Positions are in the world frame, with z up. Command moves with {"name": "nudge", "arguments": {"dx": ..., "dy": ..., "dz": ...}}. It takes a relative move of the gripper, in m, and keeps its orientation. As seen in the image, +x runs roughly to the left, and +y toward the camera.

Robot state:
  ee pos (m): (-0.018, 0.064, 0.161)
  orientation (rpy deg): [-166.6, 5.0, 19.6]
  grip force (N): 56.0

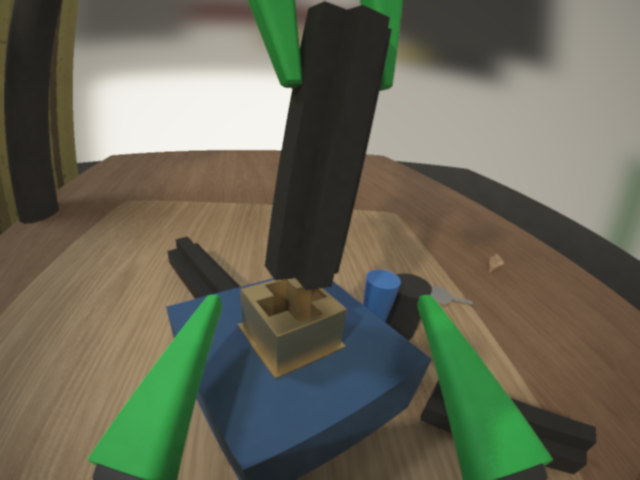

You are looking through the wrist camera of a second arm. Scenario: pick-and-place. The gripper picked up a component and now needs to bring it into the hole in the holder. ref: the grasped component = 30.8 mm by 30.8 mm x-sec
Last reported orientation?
[-166.6, 5.0, 19.6]
